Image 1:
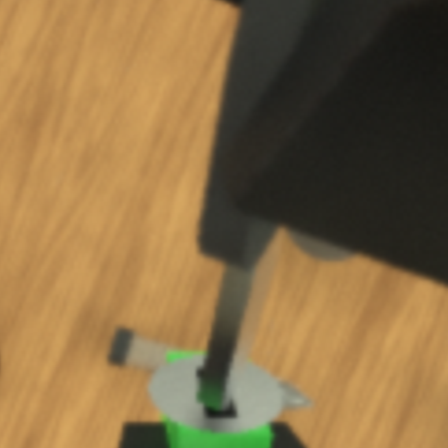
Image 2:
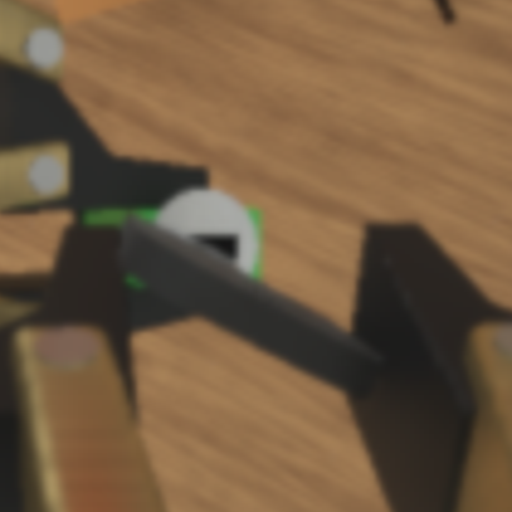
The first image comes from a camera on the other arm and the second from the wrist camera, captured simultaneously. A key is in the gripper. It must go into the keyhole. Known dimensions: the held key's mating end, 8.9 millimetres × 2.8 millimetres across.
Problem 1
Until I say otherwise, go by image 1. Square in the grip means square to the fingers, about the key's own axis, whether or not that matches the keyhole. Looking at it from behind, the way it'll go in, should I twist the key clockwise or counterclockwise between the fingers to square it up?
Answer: counterclockwise
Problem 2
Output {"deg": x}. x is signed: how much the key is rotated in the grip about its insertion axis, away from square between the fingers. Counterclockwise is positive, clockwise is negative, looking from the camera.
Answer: {"deg": -28.7}
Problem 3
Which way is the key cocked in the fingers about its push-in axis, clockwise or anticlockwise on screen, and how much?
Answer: clockwise, 28.7°
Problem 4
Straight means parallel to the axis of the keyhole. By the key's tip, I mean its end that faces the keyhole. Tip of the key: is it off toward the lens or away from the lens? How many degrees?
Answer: Away from the lens, 14.7°
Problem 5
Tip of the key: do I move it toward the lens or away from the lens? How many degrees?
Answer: Toward the lens, 14.7°
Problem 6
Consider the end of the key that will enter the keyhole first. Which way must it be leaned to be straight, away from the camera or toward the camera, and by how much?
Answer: Toward the camera, 14.7°
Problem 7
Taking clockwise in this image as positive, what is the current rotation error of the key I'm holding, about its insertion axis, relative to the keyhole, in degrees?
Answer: +28.7°
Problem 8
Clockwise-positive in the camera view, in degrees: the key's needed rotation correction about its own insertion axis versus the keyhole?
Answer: -28.7°
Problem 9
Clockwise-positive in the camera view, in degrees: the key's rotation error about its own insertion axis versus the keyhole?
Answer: 28.7°
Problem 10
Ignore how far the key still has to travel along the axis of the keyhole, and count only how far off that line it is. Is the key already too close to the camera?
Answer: Yes
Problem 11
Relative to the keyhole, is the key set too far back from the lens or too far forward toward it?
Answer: Too far forward toward the lens, 1.5 mm.
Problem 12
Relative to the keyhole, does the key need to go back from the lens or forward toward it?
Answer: Back from the lens, 1.5 mm.
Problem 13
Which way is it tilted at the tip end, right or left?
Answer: left
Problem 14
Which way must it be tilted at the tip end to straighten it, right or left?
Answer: right
